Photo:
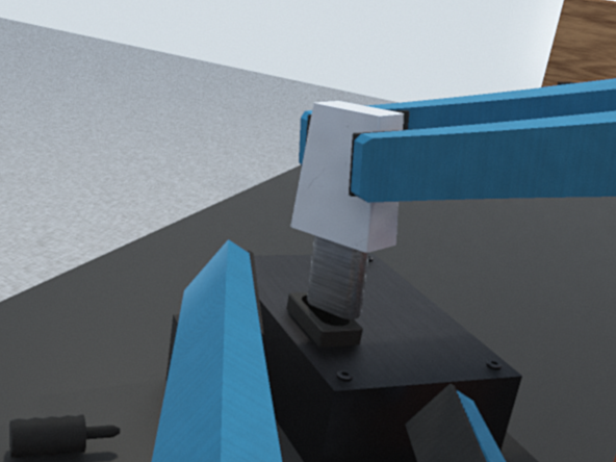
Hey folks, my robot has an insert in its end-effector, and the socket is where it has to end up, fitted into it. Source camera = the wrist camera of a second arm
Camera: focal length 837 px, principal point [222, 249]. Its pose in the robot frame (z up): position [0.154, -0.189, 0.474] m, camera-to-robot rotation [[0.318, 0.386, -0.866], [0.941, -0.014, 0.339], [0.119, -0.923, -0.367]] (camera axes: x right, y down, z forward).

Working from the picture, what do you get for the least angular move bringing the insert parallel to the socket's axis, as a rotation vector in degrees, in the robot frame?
[-1, 4, 0]
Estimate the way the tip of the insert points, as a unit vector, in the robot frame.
[0.08, 0.02, -1.00]
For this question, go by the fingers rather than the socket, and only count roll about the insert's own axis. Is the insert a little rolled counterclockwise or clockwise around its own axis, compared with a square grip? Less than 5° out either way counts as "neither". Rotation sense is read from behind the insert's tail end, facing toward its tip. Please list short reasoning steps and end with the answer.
Across its tip, its midline runs from [311, 299] to [356, 318]
Square in the fingers, that would run from [320, 298] to [346, 320]
So it's rolled about 25° counterclockwise
Answer: counterclockwise
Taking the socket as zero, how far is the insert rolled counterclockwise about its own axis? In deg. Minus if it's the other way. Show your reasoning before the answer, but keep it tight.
Across its tip, its midline runs from [311, 299] to [356, 318]
Matched to the socket, that would run from [320, 298] to [346, 320]
So it's rolled about 24° counterclockwise
Answer: 24
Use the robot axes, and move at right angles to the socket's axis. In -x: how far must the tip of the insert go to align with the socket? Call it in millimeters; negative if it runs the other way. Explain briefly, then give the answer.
Move right ≈ -2.3 mm, along [0.50, 0.87, 0.00]
Move away from the camera ≈ 0.2 mm, along [-0.87, 0.50, 0.00]
x: -2.3 × 0.5 + 0.2 × -0.87 = -1.3 mm
Answer: 1.3
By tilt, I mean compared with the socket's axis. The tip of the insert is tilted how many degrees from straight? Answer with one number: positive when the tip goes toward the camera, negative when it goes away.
+3°
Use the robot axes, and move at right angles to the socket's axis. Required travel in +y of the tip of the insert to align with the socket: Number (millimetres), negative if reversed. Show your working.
Move right ≈ -2.3 mm, along [0.50, 0.87, 0.00]
Move away from the camera ≈ 0.2 mm, along [-0.87, 0.50, 0.00]
y: -2.3 × 0.87 + 0.2 × 0.5 = -1.9 mm
Answer: -1.9
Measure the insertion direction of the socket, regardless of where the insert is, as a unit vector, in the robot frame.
[0.00, 0.00, -1.00]
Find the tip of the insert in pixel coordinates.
[333, 309]
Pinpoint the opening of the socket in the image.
[324, 309]
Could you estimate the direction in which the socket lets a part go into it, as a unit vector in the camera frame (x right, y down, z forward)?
[-0.12, 0.92, 0.37]
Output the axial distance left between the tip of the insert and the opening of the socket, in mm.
0.8 mm
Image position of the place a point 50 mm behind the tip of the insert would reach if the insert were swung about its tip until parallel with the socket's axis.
[365, 137]
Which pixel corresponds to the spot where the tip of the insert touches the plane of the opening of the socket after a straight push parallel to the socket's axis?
[332, 311]
